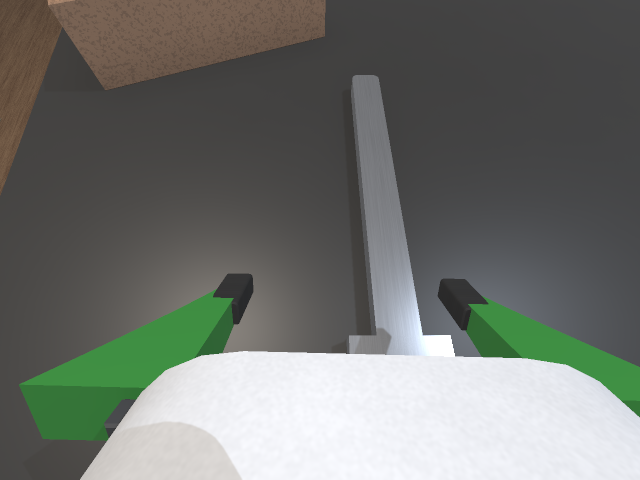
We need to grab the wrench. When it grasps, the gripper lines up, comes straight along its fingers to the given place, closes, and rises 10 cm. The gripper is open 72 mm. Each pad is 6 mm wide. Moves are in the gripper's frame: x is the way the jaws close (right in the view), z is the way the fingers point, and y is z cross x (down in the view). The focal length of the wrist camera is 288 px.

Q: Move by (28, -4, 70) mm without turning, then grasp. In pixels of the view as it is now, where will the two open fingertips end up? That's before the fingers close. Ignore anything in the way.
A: (324, 222) and (442, 225)

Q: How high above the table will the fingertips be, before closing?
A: 10 mm

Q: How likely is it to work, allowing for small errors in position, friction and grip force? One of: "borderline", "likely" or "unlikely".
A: likely

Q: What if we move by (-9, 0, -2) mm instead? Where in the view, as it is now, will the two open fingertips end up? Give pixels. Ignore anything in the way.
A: (228, 285) and (416, 289)

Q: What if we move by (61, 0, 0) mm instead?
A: (410, 287) and (596, 291)

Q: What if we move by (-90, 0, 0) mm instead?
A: (22, 277) and (206, 282)
